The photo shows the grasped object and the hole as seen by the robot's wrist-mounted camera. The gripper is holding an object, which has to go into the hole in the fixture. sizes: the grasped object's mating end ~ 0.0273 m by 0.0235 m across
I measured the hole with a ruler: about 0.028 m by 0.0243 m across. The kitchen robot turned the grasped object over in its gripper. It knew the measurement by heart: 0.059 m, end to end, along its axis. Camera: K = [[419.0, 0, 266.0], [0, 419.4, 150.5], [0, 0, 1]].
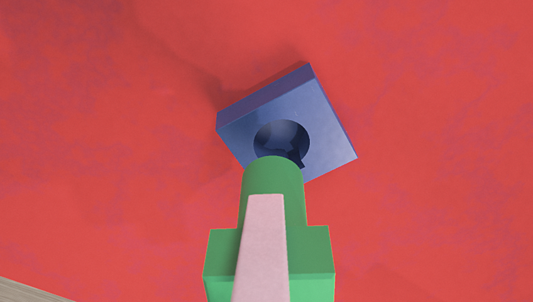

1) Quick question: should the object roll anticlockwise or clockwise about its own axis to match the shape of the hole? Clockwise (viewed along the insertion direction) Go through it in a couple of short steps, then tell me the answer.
Across its tip, its midline runs from [242, 181] to [302, 179]
Matched to the hole, that would run from [246, 192] to [299, 169]
So it's rolled about 26° clockwise
Answer: Anticlockwise
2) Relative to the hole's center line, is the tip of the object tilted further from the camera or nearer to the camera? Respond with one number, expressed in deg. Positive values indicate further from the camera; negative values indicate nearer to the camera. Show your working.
Tip at [272, 180]
10 mm back along its center line: [272, 197]
If it were straight, that would be at [274, 197]
The difference has a component of 0.3 px further from the camera
At about 2.14 px/mm, that's 0.3 / 2.14 = 0.1 mm
Its tail end leans asin(0.1 / 10) = 1° that way, so its tip points nearer to the camera
Answer: -1
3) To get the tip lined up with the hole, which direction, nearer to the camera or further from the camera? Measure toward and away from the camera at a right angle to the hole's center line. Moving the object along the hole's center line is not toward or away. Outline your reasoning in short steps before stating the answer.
Tip at [272, 180], hole at [281, 144]
Gap along the axis ≈ 22.5 mm
Pushed straight in, it lands at [268, 149]
Its miss has a component of 3.1 px further from the camera
Scale that way ≈ 1.97 px/mm
Offset = 3.1 / 1.97 = 1.6 mm
Answer: Nearer
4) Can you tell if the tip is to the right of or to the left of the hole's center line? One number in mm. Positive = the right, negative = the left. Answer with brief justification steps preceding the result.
Tip at [272, 180], hole at [281, 144]
Gap along the axis ≈ 22.5 mm
Pushed straight in, it lands at [268, 149]
Its miss has a component of 13.3 px to the left
Scale that way ≈ 2.34 px/mm
Offset = 13.3 / 2.34 = 5.7 mm
Answer: -5.7
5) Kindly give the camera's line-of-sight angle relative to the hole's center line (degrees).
32°
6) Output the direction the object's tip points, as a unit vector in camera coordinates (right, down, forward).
[0.02, -0.56, 0.83]
